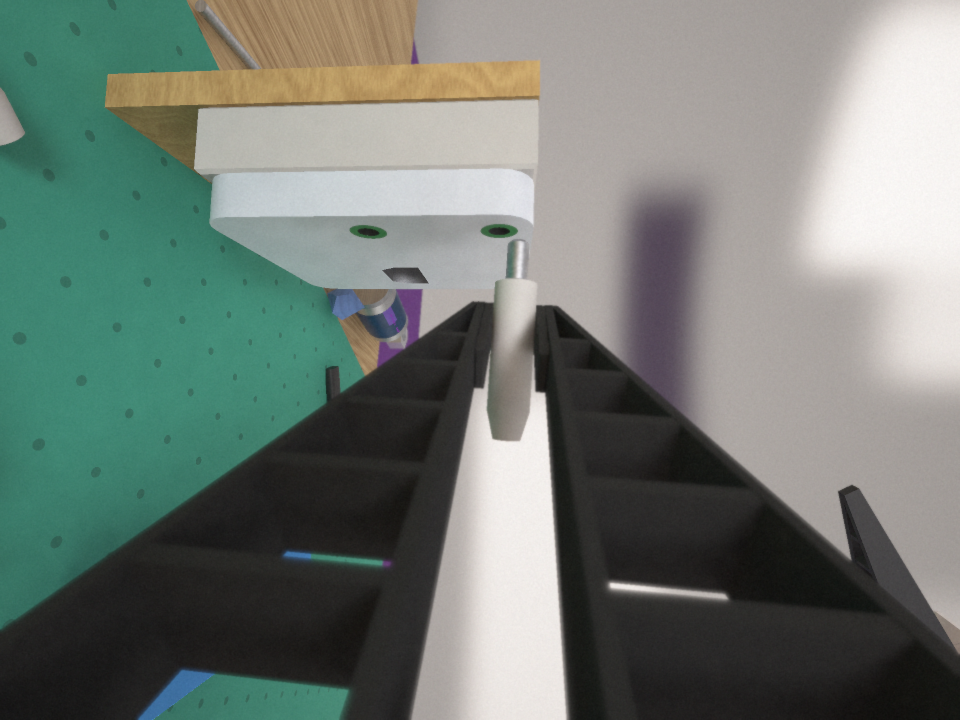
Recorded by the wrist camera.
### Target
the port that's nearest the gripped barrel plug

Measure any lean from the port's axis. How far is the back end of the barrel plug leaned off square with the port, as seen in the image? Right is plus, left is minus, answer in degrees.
-3°
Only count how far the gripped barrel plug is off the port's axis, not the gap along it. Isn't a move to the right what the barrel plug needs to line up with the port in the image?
No
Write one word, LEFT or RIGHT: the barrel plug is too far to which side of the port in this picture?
RIGHT
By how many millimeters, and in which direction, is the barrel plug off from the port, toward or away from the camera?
9.4 mm toward the camera
